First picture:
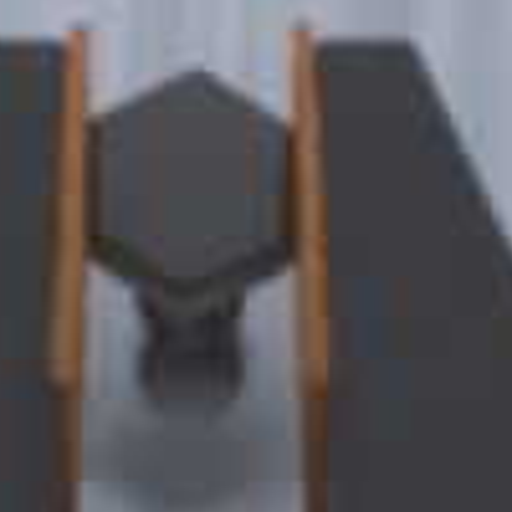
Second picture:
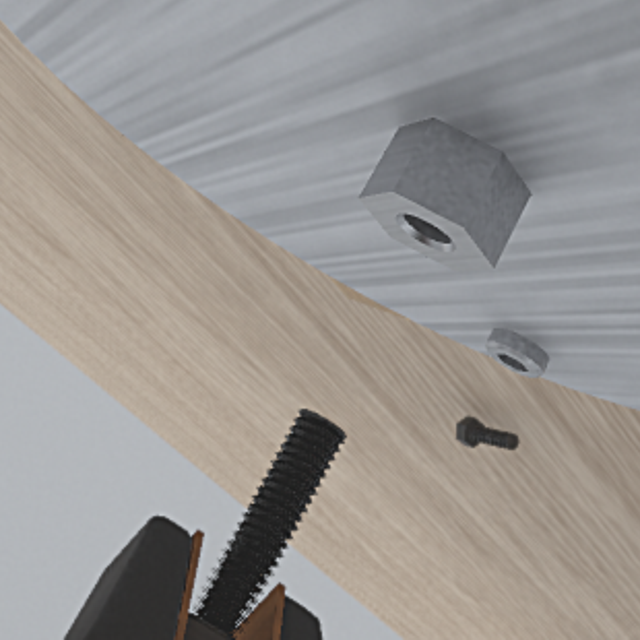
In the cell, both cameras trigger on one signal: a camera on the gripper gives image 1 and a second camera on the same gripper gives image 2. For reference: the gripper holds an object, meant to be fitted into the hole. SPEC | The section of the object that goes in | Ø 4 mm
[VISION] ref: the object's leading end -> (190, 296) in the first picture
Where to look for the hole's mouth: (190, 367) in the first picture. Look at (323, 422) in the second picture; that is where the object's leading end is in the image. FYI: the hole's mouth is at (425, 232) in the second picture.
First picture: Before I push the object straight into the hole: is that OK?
Yes. It's lined up and straight, so guide it straight in.
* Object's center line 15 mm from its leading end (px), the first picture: (190, 206)
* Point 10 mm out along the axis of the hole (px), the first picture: (190, 322)
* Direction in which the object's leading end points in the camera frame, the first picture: [0.00, 0.30, 0.95]
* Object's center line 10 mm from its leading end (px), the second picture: (250, 558)
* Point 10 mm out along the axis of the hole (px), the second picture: (362, 349)
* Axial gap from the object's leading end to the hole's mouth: 0.0157 m
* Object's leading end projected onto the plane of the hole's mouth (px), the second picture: (425, 232)
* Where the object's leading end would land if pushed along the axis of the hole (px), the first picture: (190, 370)

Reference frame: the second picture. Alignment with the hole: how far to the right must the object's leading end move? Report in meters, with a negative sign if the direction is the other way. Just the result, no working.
0.0000
